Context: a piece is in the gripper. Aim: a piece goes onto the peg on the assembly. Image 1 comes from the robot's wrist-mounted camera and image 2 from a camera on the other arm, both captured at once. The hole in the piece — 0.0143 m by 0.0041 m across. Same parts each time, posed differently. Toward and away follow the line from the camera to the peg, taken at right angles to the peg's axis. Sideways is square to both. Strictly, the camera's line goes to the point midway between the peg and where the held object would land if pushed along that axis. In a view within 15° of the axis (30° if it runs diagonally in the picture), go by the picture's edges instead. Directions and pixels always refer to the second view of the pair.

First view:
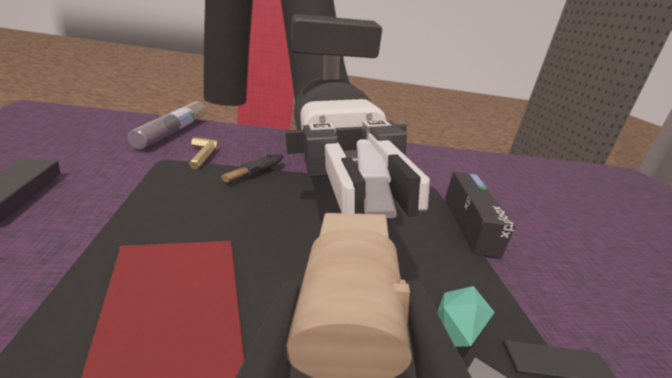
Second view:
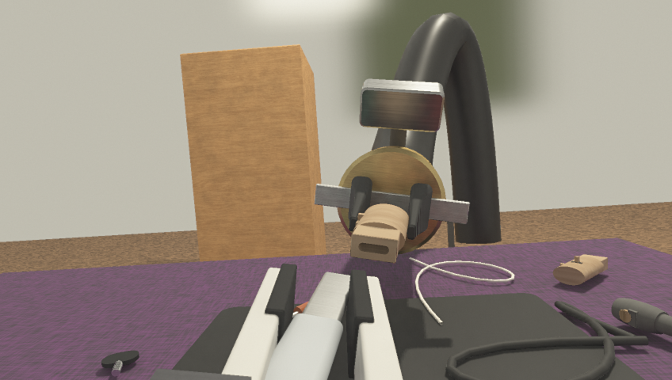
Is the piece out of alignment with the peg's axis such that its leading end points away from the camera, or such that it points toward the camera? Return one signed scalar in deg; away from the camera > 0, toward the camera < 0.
2
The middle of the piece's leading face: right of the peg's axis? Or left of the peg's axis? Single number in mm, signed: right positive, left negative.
9.1
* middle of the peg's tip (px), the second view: (339, 277)

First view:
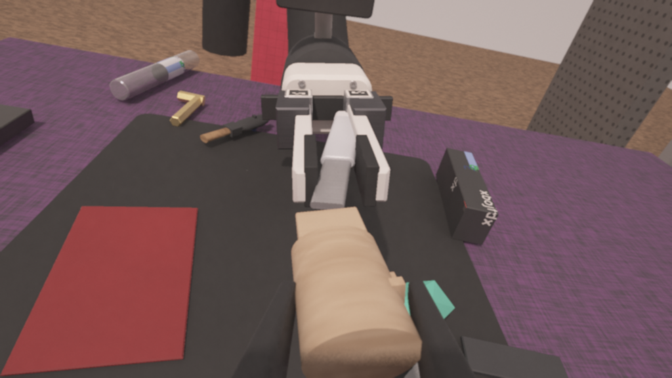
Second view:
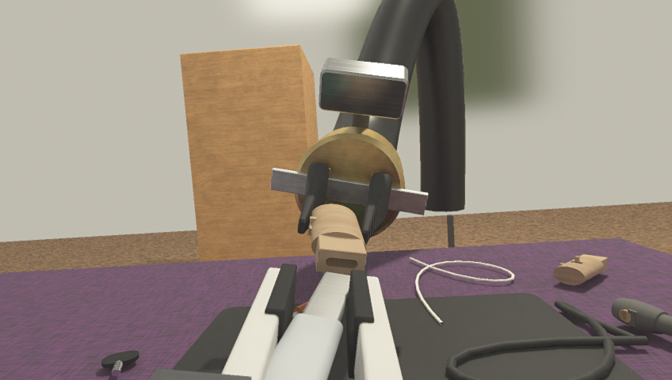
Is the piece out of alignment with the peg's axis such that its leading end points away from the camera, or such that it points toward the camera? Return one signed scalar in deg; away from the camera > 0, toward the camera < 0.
0
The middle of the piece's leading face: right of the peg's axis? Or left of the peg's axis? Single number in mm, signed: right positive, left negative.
-1.9
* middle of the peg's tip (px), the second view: (339, 277)

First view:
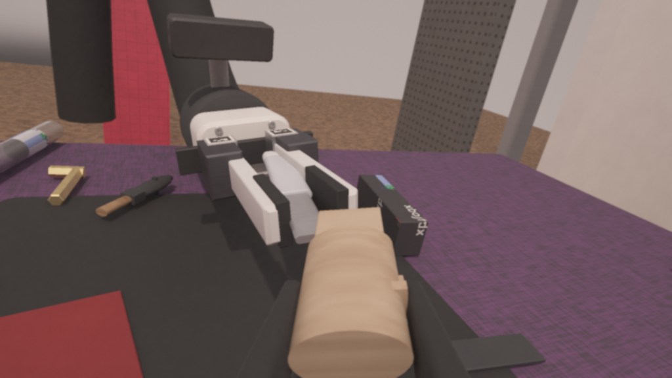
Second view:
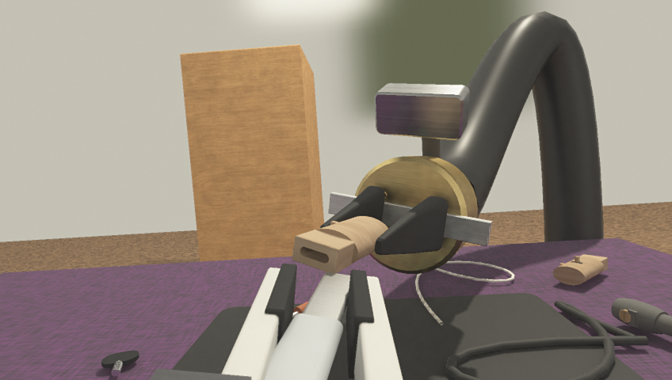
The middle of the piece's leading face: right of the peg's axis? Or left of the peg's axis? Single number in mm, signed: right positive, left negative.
-13.9
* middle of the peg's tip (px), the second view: (339, 277)

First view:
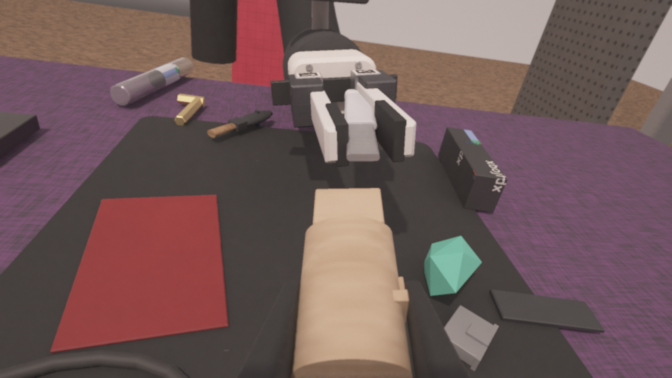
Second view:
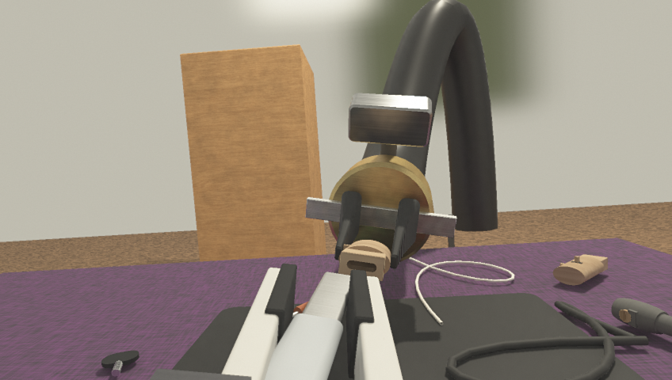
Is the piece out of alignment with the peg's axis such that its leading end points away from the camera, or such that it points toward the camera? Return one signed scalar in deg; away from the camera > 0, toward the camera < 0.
-12
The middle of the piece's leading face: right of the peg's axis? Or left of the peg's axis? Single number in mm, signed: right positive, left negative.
7.0
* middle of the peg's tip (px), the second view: (339, 277)

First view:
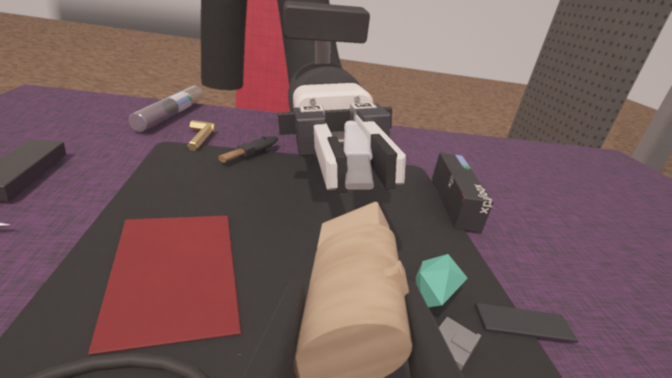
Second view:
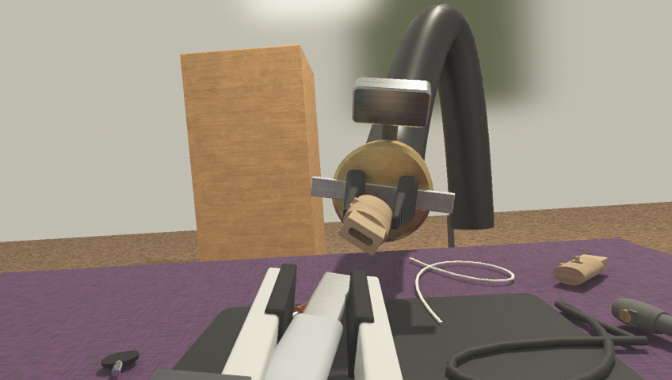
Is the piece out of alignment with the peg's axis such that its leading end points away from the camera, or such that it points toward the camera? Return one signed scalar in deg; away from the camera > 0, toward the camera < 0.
2
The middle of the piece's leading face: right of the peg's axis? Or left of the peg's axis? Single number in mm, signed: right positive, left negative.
0.9
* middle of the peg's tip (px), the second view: (339, 277)
